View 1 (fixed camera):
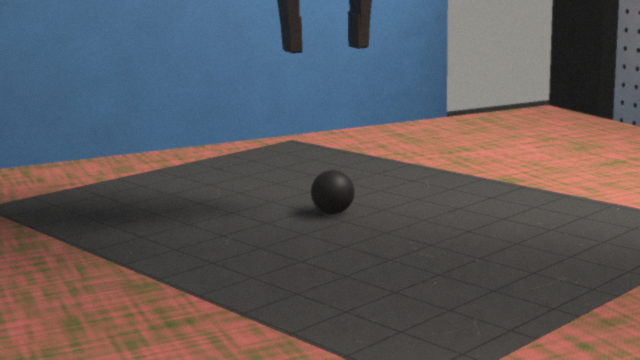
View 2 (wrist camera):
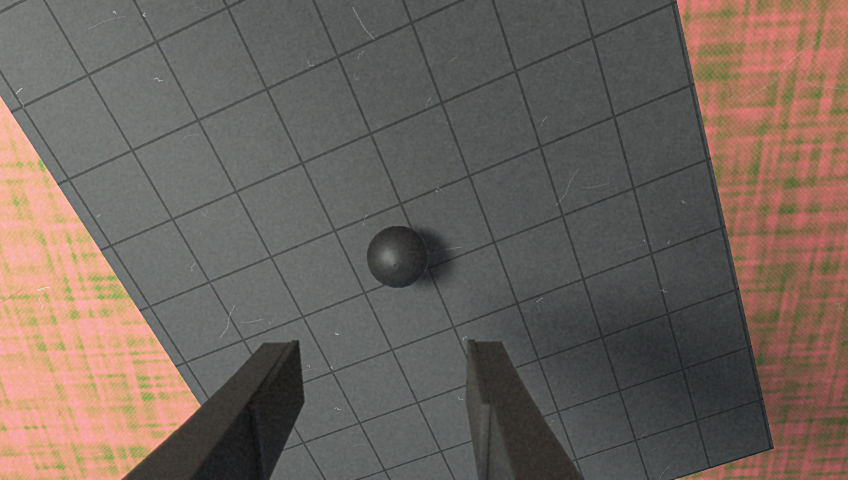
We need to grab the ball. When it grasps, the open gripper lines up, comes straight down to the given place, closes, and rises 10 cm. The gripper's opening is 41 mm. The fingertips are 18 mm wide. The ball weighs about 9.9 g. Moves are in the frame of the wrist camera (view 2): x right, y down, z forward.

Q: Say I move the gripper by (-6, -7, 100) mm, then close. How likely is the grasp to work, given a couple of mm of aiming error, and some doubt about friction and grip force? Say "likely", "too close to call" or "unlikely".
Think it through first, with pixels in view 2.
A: Open fingertips: (352, 290) and (432, 290)
Their height above the table: 20 mm
Way in: clear.
The fingers overlap it by 10 mm from their tips.
They meet a corner or a slope.
That's too steep for friction to hold.
Answer: unlikely

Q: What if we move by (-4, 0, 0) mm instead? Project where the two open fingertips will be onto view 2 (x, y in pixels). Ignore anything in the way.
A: (284, 370) and (448, 370)

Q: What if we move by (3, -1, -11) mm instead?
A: (301, 382) and (486, 381)

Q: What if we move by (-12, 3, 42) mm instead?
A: (304, 338) and (418, 338)
